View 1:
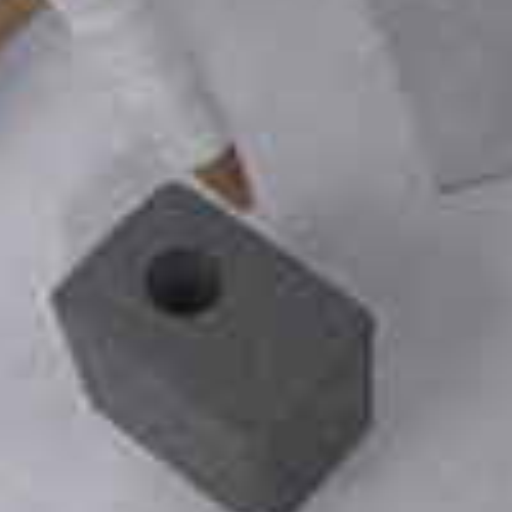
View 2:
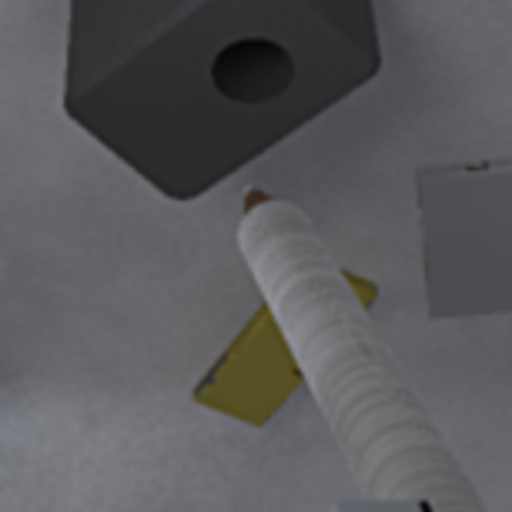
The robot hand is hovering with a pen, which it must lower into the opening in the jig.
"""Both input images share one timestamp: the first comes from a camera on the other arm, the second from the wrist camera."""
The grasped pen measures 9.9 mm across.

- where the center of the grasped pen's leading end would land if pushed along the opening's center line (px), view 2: x=245, y=132
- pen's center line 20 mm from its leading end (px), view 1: x=193, y=129
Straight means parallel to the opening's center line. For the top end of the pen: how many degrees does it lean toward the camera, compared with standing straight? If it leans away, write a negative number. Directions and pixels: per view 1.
-9°
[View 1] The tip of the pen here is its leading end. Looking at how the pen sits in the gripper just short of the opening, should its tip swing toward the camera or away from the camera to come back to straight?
Its tip should swing 9° away from the camera.
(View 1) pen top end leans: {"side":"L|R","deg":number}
{"side":"L","deg":20}
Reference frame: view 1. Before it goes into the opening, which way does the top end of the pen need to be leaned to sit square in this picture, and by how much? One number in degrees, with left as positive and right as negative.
-20°
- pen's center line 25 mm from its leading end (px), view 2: x=284, y=252
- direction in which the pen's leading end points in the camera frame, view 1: [0.36, 0.47, 0.81]
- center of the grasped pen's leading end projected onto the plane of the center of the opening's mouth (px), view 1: x=264, y=275
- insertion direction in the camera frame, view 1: [0.00, 0.41, 0.91]
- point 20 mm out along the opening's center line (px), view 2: x=258, y=157
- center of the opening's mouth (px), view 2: x=252, y=71
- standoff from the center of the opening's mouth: 13 mm
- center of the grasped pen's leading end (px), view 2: x=248, y=187
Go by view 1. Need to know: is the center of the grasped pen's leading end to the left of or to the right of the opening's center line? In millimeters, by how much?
11 mm right
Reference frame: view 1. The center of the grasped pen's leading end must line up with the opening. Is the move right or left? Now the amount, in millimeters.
11 mm left
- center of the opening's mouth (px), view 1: x=185, y=281
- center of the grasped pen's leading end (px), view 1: x=258, y=225
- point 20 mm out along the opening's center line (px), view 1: x=168, y=201
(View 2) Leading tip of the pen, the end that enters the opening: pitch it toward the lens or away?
Toward the lens
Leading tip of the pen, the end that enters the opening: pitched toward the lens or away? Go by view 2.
Away
